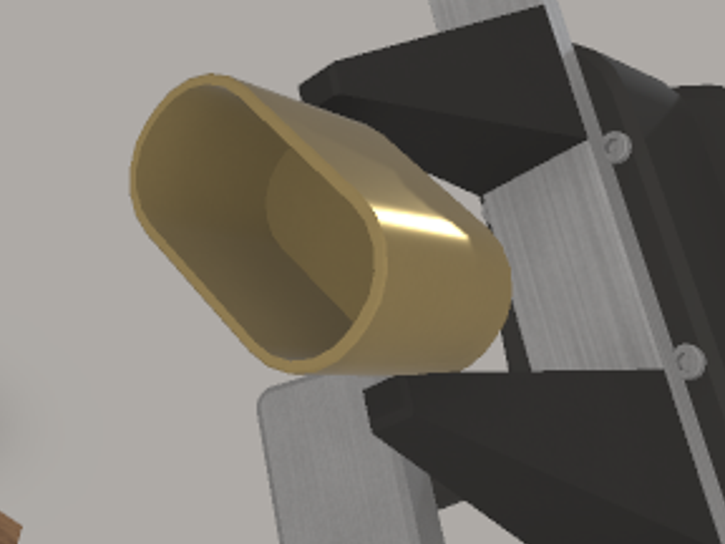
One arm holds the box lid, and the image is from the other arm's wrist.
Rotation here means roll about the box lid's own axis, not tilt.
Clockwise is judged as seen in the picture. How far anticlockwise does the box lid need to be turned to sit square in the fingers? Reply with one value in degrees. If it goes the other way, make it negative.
-31
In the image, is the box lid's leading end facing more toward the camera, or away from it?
toward
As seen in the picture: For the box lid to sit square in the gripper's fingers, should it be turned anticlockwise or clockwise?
clockwise
